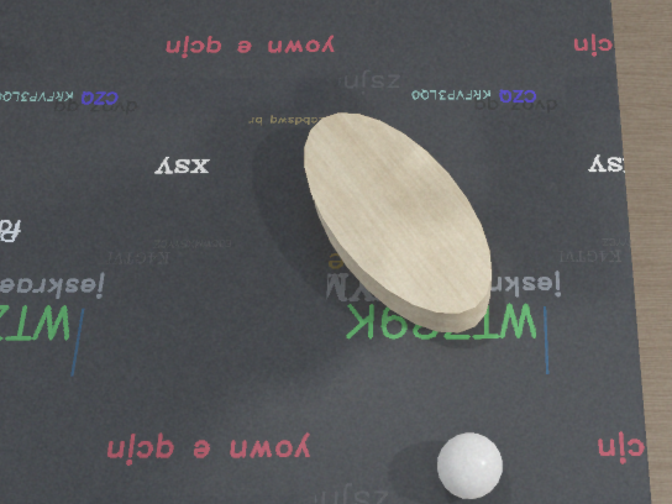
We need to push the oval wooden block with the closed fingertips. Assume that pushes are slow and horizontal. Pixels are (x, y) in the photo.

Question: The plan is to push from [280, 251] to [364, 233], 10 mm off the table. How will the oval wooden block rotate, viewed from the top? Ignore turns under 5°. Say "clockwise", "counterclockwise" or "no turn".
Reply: no turn
